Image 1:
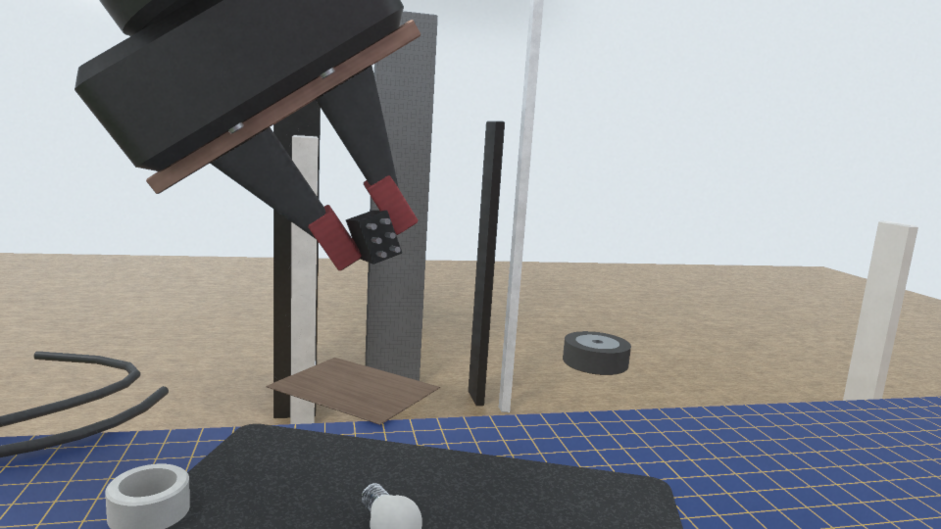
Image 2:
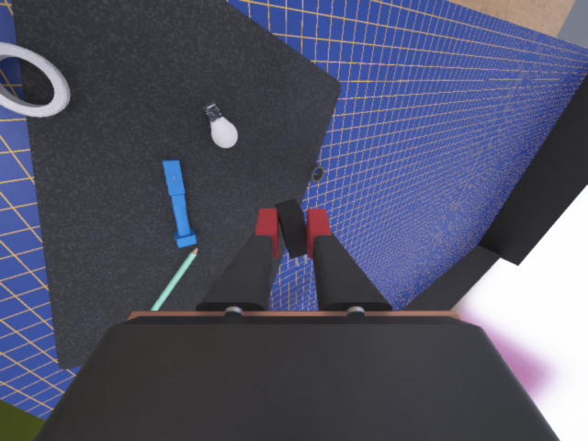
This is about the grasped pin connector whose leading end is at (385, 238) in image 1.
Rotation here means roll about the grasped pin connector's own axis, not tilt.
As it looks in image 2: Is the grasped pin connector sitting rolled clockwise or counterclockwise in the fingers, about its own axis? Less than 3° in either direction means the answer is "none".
Counterclockwise
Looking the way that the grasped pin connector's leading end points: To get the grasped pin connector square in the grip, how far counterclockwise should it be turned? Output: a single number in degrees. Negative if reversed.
-13.5
